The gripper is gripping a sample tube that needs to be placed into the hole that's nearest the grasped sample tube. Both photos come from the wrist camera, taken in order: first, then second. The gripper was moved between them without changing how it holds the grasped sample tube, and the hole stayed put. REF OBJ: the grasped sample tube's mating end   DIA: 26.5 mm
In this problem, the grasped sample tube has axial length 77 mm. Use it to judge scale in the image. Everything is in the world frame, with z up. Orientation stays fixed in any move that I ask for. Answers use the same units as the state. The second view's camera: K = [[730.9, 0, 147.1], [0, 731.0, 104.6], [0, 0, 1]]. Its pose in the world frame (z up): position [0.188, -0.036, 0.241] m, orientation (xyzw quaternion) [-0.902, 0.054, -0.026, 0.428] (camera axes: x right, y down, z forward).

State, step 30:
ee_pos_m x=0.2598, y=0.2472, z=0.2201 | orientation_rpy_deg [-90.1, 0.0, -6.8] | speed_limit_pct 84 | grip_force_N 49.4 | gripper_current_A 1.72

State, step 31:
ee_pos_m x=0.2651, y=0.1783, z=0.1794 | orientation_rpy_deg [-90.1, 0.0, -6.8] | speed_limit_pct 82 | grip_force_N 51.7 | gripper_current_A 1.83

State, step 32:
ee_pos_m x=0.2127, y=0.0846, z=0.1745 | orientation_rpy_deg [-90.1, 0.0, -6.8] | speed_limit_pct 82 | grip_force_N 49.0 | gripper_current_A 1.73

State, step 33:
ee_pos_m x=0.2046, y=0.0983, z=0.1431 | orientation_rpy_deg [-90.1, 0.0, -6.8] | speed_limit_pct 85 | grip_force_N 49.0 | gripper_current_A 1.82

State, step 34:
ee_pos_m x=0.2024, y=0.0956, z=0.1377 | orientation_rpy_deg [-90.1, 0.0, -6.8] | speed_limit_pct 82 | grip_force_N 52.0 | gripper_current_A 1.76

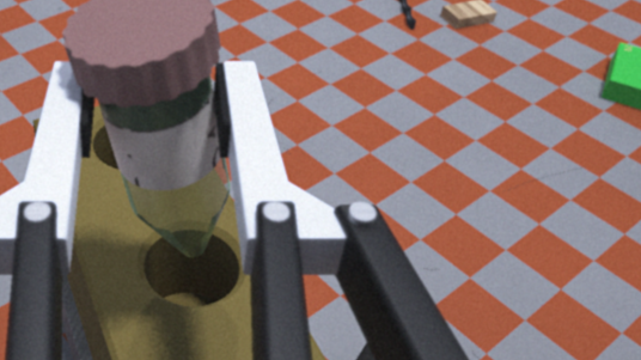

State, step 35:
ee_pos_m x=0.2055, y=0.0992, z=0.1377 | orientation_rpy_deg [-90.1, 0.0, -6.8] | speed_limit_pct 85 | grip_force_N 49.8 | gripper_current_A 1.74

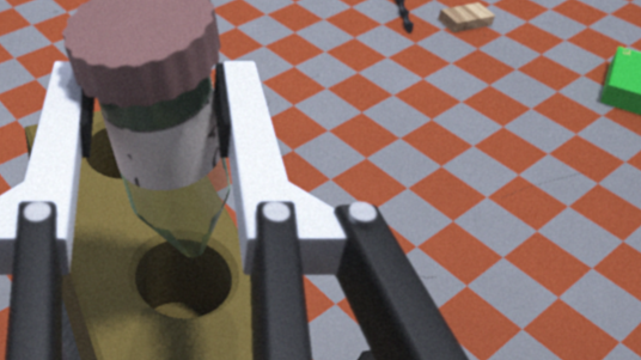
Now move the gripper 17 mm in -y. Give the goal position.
x=0.2055, y=0.0822, z=0.1377
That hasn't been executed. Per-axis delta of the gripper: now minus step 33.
x=0.0009, y=0.0009, z=-0.0054
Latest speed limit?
85%
